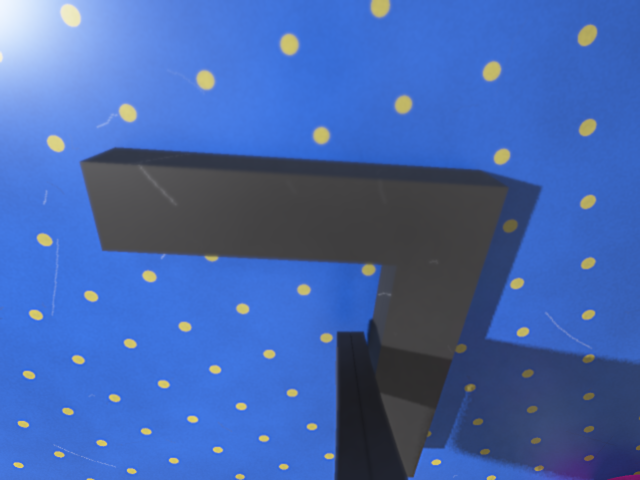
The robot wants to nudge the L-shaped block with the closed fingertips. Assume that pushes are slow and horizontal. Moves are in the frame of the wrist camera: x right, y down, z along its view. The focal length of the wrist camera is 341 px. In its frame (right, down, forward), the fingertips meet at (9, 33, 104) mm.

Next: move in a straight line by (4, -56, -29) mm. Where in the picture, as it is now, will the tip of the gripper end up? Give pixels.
(377, 133)

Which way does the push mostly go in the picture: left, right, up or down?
up

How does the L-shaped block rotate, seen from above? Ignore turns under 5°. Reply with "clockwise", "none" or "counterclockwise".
none

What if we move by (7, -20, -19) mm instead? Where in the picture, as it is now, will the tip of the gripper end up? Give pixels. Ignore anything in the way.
(383, 289)

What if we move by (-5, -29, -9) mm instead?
(334, 255)
